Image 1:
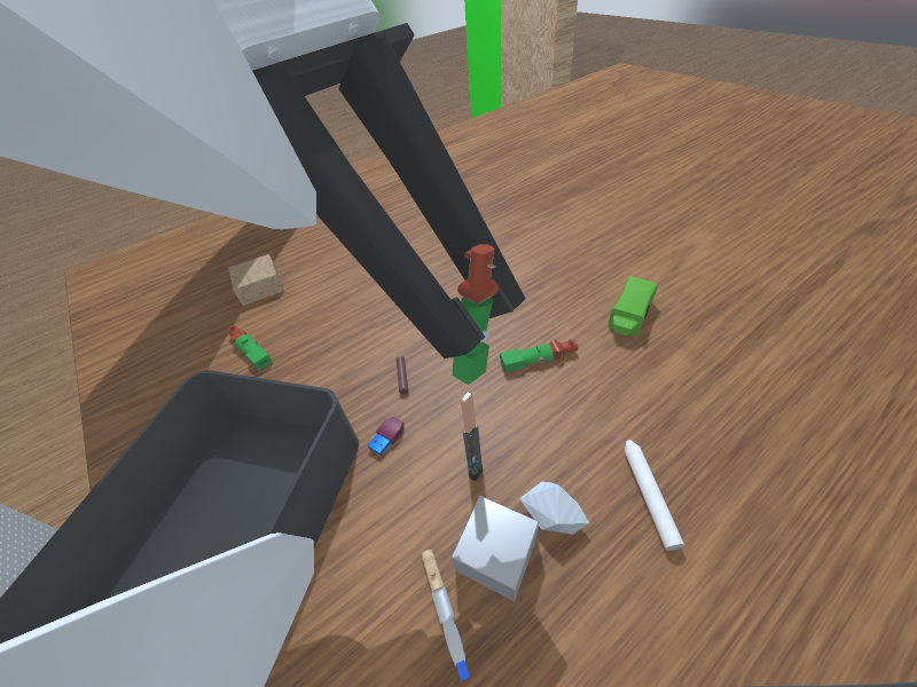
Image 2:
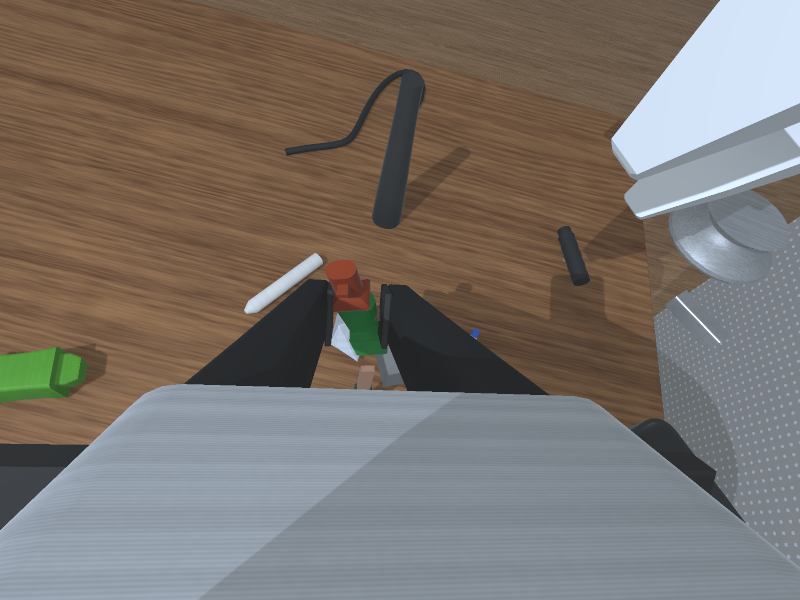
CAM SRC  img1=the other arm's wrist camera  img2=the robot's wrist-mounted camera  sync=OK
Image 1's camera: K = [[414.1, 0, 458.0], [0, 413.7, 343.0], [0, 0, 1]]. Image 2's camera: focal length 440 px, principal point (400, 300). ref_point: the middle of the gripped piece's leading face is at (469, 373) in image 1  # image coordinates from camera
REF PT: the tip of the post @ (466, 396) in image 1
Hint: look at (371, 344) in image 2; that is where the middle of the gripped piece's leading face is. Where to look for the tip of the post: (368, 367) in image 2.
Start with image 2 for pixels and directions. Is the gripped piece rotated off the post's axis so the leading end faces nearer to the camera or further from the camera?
Further

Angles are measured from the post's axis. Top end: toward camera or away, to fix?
away

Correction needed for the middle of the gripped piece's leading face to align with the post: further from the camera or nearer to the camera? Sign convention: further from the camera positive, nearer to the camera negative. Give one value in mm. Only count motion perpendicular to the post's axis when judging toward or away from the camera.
-3.4

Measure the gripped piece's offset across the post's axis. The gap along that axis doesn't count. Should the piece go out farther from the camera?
No

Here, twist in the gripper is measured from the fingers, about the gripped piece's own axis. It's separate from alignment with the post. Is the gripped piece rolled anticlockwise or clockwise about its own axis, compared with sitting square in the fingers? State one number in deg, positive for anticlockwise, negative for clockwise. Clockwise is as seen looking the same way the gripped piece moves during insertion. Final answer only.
+0.1

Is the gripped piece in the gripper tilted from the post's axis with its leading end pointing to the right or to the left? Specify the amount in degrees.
14.0° right
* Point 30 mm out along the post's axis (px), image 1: (461, 359)
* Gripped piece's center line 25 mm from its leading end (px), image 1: (473, 331)
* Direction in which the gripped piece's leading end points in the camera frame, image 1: [-0.07, 0.81, 0.58]
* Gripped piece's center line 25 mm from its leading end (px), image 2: (362, 320)
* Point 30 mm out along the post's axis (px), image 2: (374, 344)
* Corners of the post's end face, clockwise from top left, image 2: (361, 365), (374, 365), (374, 370), (362, 370)
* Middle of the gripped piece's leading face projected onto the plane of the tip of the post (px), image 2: (367, 361)
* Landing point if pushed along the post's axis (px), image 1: (471, 399)

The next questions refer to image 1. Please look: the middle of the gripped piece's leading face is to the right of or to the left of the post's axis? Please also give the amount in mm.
2.6 mm right
